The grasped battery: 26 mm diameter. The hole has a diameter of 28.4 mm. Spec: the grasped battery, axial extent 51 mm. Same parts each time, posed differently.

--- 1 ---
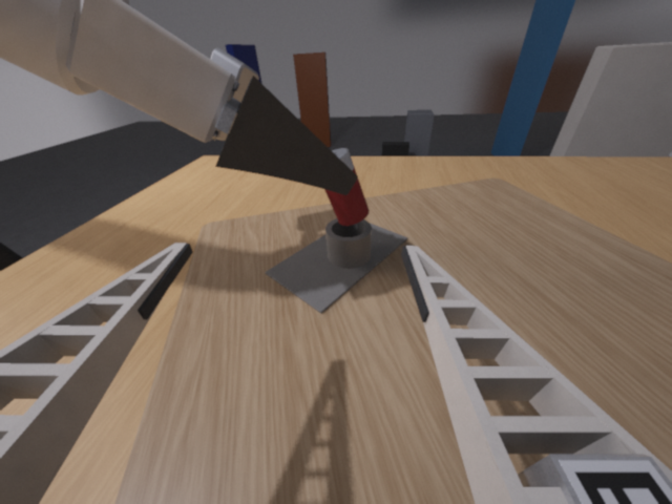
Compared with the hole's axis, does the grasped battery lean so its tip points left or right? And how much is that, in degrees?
Right, 18 degrees
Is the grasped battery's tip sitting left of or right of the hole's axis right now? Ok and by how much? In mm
Right, 4 mm
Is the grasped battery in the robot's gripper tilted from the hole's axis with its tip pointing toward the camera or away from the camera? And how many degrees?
Away, 2 degrees
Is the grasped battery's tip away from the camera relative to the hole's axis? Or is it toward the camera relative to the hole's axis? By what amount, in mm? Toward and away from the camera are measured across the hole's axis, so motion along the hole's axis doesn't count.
Toward, 1 mm
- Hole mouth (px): (348, 227)
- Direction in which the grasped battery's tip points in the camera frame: [0.36, 0.73, 0.58]
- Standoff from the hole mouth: 12 mm

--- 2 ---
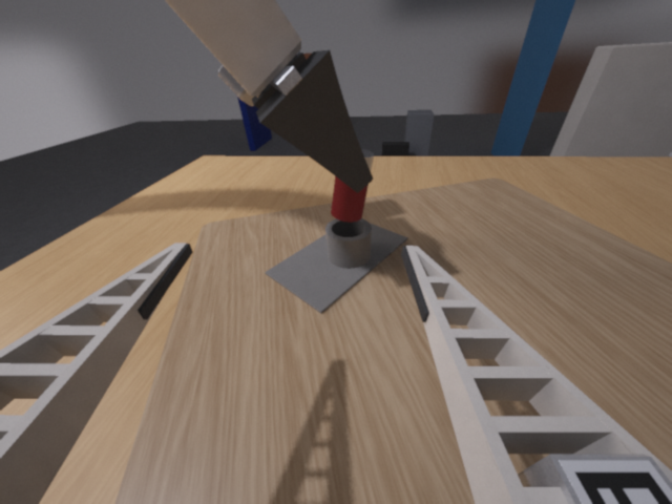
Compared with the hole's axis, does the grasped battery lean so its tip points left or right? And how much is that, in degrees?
Left, 10 degrees
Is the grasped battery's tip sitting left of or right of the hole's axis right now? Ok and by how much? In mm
Left, 1 mm
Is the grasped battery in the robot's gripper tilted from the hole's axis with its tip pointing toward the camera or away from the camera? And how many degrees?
Toward, 3 degrees
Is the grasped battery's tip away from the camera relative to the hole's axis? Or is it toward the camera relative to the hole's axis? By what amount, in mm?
Away, 4 mm
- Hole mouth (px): (348, 227)
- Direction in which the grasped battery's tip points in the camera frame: [-0.12, 0.82, 0.56]
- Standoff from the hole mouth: 10 mm

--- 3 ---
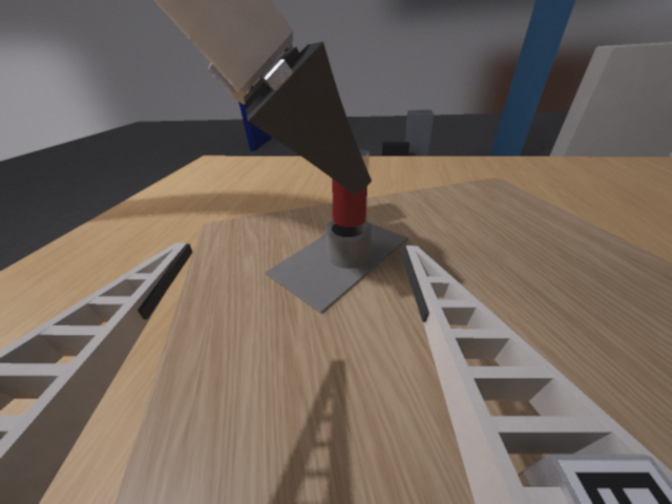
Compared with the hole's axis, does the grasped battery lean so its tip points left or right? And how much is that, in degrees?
Left, 2 degrees
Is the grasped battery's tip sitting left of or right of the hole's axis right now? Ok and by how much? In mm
Right, 1 mm
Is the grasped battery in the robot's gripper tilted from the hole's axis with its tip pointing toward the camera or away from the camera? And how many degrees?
Toward, 5 degrees
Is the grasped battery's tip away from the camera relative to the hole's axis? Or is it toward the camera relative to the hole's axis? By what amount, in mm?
Toward, 8 mm
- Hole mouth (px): (348, 227)
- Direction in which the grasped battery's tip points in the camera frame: [0.01, 0.85, 0.53]
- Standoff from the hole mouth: 12 mm

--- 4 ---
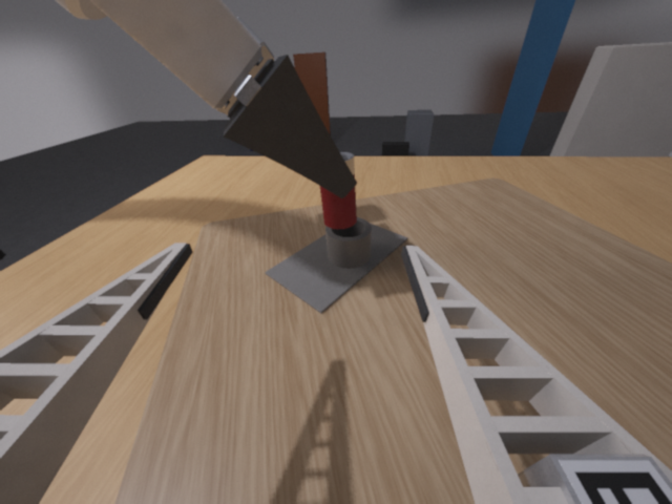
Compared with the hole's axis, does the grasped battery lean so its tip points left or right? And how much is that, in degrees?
Right, 2 degrees
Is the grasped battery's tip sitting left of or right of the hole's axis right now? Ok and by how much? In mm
Left, 6 mm
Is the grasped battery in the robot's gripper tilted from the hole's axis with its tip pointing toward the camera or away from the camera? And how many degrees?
Toward, 3 degrees
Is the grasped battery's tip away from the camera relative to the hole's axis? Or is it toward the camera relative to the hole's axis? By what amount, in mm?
Toward, 5 mm
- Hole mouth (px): (348, 227)
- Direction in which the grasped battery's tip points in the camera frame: [0.08, 0.82, 0.56]
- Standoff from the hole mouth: 10 mm

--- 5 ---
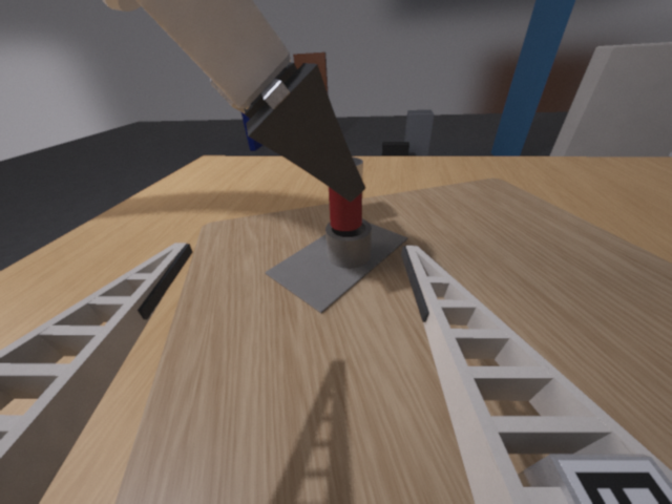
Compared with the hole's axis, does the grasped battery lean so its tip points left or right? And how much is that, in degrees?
Left, 1 degree
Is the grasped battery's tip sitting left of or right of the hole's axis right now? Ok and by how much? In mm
Left, 2 mm
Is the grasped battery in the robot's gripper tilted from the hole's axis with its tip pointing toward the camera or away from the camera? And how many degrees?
Toward, 2 degrees
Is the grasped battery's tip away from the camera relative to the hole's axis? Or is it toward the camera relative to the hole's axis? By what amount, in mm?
Toward, 1 mm
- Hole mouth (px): (348, 227)
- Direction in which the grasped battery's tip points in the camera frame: [0.04, 0.82, 0.57]
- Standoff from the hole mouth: 5 mm

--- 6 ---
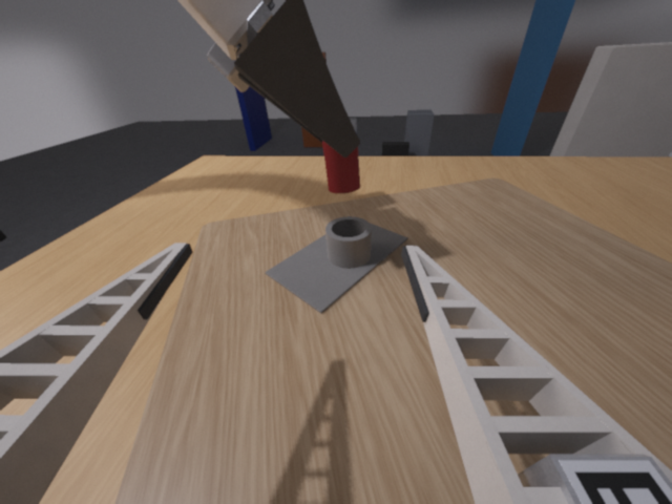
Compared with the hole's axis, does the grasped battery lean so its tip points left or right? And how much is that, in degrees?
Right, 3 degrees
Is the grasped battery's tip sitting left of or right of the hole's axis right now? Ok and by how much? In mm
Left, 2 mm
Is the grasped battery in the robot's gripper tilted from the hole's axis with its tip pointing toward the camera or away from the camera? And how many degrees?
Toward, 6 degrees
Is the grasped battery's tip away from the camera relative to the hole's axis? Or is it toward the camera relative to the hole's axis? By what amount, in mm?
Away, 14 mm
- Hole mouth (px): (348, 227)
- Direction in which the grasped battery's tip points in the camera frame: [0.11, 0.85, 0.51]
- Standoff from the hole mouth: 29 mm

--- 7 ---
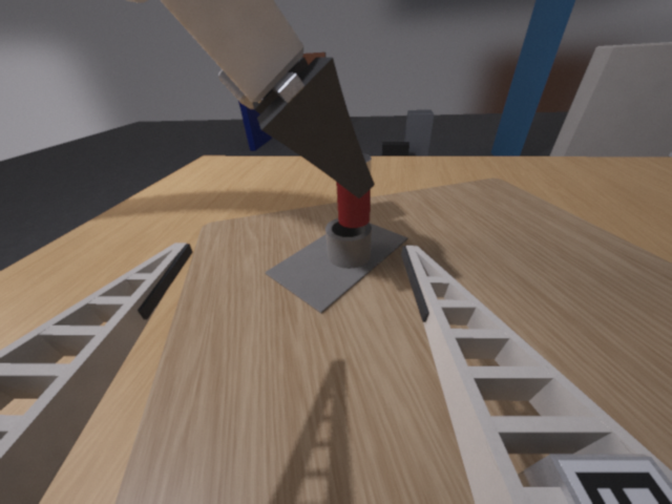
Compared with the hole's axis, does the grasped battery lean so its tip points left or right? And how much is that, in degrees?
Right, 1 degree
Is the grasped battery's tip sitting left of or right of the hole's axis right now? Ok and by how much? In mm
Right, 5 mm
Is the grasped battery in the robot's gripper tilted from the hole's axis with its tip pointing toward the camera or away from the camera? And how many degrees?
0 degrees
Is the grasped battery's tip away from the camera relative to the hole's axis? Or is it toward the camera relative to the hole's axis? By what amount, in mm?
Away, 2 mm
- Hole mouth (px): (348, 227)
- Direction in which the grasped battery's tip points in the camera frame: [0.06, 0.80, 0.60]
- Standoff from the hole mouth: 7 mm

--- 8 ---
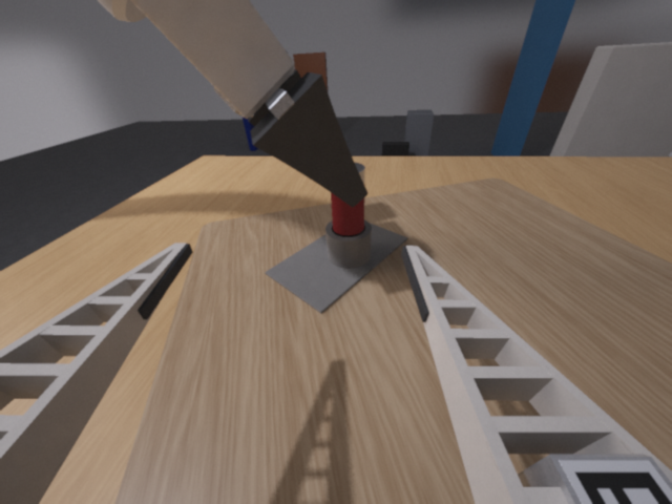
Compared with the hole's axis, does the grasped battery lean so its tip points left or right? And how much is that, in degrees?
0 degrees
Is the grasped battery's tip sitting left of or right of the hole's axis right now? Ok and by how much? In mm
0 mm
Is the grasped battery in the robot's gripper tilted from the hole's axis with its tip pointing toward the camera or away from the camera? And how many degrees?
0 degrees
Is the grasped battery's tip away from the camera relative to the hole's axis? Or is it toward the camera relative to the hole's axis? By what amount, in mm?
0 mm
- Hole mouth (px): (348, 227)
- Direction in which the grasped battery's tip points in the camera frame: [0.05, 0.80, 0.60]
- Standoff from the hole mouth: 1 mm
